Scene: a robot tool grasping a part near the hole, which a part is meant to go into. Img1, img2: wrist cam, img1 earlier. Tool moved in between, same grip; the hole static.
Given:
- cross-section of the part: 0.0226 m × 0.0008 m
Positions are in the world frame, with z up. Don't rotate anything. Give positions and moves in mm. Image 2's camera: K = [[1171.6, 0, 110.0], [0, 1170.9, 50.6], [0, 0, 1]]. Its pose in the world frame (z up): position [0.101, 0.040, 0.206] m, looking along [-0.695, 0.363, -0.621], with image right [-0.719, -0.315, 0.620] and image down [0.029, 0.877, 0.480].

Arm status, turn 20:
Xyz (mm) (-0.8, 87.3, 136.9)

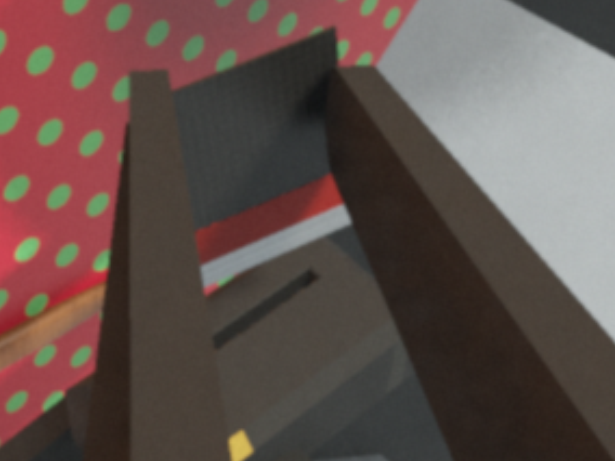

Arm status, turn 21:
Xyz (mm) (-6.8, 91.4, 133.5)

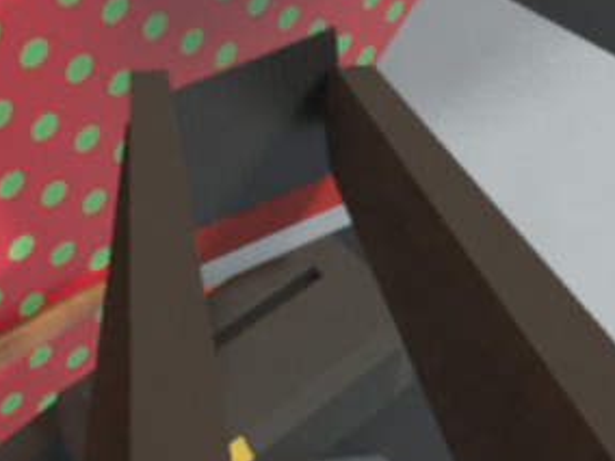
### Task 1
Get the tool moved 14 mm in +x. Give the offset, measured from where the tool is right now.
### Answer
(14.0, 0.0, 0.0)

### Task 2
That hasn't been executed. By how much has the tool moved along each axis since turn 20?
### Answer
(-6.0, 4.1, -3.4)

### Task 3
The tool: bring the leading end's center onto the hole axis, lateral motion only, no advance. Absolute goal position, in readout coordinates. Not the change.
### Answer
(-4.8, 92.5, 132.4)
